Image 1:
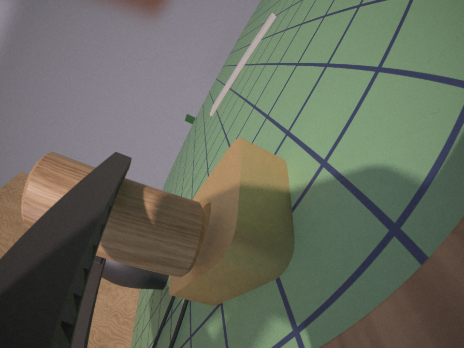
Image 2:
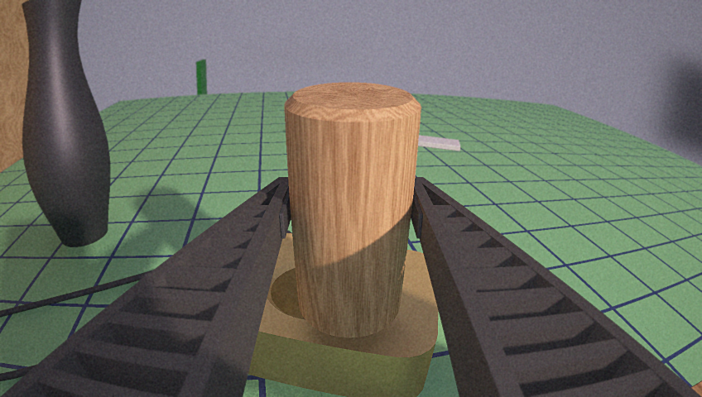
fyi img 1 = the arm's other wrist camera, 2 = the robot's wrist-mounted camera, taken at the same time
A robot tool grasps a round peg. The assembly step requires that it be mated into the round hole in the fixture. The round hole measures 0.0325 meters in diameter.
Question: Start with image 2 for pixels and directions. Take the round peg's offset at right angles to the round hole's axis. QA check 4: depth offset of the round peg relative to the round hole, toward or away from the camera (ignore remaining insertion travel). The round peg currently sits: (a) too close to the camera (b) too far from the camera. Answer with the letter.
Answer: a
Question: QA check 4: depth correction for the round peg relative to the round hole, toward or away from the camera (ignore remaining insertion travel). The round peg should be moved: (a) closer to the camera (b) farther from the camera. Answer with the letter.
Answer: b
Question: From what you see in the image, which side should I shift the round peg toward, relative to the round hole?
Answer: The left
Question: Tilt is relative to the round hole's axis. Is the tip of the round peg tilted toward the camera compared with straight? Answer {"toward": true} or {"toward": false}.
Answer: {"toward": false}
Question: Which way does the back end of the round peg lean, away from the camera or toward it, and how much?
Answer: Toward the camera, 5 degrees.
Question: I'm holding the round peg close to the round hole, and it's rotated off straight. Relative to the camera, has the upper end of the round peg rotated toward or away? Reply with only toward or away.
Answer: toward
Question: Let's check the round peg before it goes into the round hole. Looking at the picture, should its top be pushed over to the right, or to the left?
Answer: Right
